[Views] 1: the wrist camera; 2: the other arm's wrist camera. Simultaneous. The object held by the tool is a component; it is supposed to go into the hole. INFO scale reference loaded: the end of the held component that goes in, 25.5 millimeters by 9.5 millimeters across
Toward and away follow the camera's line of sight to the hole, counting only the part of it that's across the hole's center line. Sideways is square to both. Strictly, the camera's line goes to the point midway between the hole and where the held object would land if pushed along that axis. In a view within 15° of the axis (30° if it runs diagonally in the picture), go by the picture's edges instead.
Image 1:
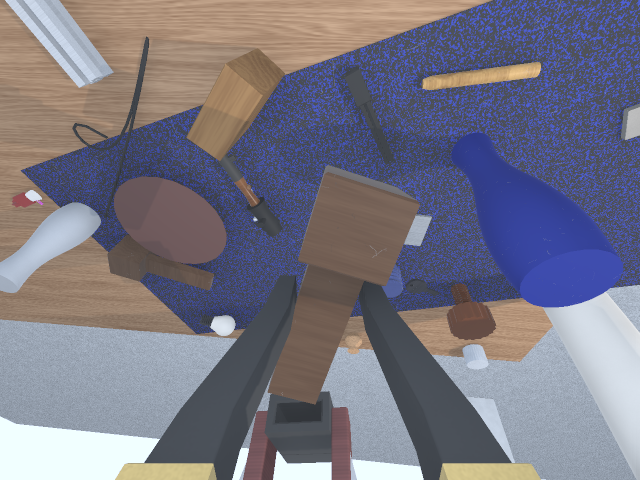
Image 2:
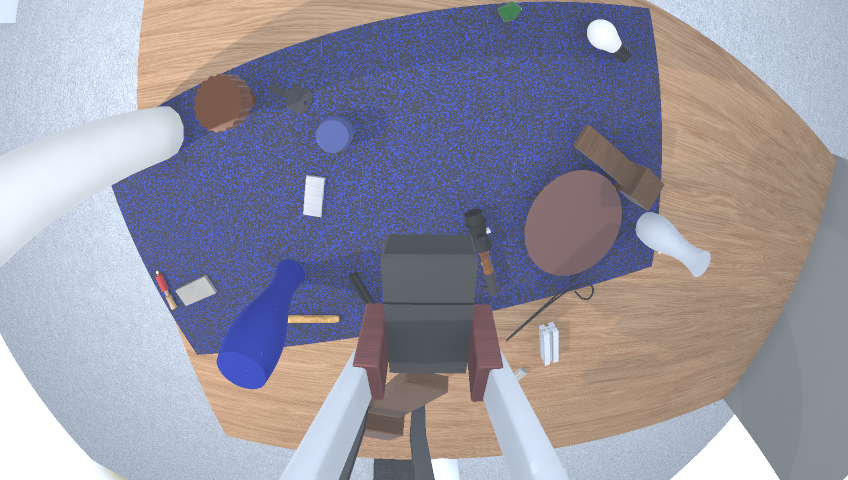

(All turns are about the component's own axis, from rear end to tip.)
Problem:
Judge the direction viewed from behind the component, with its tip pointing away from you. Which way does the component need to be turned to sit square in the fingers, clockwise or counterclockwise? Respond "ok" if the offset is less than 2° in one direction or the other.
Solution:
ok
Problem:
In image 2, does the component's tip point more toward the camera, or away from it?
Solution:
toward
